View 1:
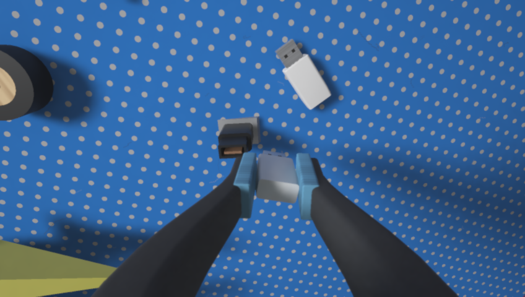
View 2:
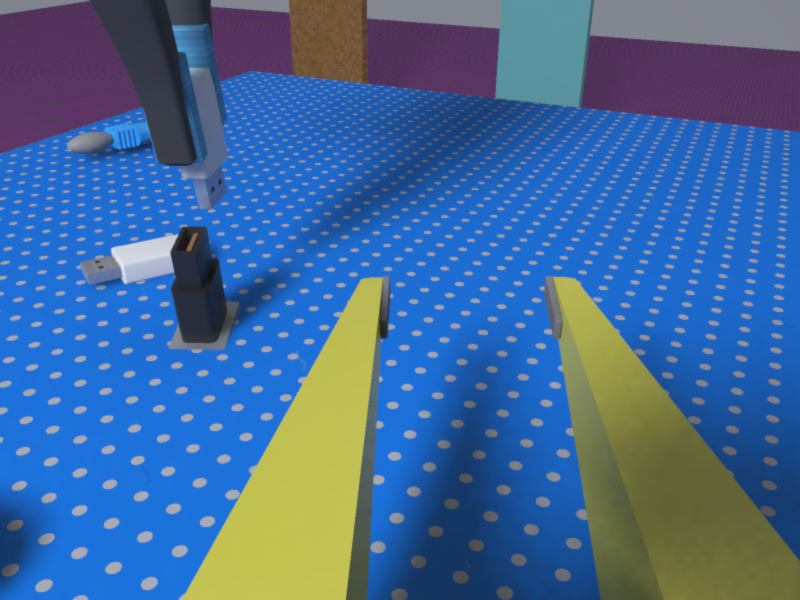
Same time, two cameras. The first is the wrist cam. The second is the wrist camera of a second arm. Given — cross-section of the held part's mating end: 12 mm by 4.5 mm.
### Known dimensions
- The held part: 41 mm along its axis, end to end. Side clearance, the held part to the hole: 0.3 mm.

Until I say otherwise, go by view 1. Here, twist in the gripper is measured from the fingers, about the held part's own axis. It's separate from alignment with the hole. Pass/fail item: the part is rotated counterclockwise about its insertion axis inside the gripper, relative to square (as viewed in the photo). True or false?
False
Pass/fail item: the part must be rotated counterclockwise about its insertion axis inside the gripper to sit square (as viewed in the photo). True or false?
True
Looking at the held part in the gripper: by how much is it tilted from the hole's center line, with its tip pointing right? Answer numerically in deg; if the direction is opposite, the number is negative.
0
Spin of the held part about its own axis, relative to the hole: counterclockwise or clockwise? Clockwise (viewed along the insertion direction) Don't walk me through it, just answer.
clockwise
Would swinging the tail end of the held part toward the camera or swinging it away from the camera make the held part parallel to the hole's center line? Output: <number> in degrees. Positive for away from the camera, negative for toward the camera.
+4
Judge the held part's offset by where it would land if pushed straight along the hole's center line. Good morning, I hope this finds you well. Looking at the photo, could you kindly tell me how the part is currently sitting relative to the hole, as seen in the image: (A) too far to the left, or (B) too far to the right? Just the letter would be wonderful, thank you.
B
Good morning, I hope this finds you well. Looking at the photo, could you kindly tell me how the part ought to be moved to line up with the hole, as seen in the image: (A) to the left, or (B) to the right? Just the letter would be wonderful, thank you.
A
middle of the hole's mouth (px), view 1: (232,151)
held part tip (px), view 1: (273,155)
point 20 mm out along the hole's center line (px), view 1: (227,167)
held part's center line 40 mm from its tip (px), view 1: (277,189)
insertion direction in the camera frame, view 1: [0.01, -0.38, 0.93]
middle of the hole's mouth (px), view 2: (188,239)
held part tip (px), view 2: (213,200)
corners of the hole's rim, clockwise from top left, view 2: (185,228), (202,228), (192,250), (175,250)
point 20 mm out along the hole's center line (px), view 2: (177,181)
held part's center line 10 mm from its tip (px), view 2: (207,173)
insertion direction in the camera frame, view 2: [0.00, 0.80, 0.59]
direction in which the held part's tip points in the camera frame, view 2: [0.06, 0.81, 0.58]
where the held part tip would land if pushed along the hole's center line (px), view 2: (214,204)
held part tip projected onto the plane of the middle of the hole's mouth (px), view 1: (273,154)
